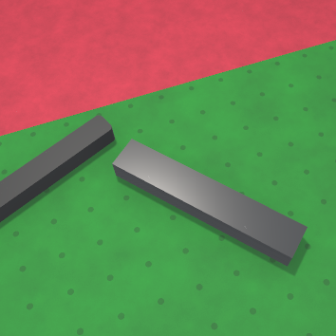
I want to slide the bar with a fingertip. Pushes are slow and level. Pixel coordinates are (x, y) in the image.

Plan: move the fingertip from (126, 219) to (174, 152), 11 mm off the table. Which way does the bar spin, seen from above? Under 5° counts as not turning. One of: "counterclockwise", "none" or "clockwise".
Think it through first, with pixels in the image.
In the image, it goes mostly up.
The center of mass is at (205, 199).
The push's line passes left of the center of mass.
Pushing up, left of the center of mass, turns it clockwise.
Answer: clockwise
